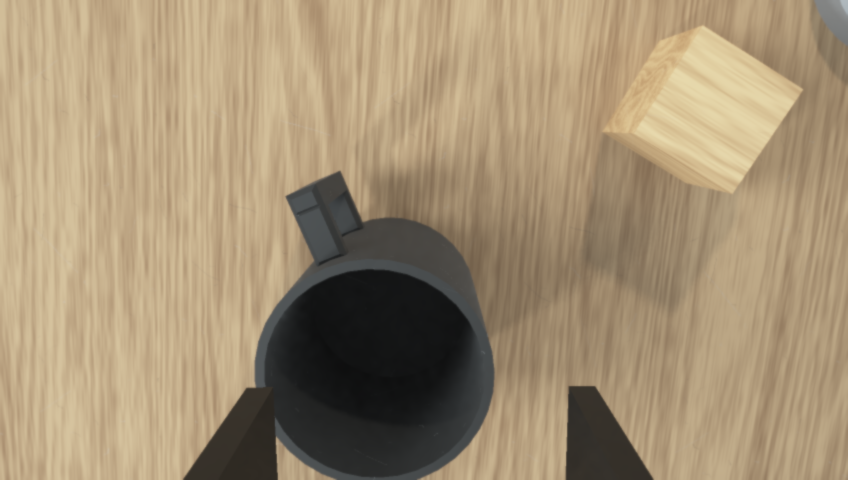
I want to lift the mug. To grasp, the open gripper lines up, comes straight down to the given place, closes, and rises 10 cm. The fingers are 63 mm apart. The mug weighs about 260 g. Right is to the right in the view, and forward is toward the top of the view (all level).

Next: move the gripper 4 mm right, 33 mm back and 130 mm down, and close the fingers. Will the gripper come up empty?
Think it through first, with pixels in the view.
Open fingertips: (362, 359) and (509, 358)
Their height above the table: 52 mm
Way in: clear.
The fingers overlap it by 46 mm from their tips.
Width at the pads: 11 mm
Once gripped, the pads press on it about 10° from head-on.
Weight: about 260 g
Center of mass: (379, 314), 44 mm horizontally from the middle of where it's gripped
The pads can hold that.
Answer: No

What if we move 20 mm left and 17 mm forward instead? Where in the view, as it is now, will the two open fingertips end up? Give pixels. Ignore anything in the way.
(178, 359) and (474, 357)

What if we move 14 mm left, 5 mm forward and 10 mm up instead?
(194, 435) and (509, 434)

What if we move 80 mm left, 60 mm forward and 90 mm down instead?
(98, 145) and (282, 143)

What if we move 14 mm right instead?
(340, 435) and (630, 435)
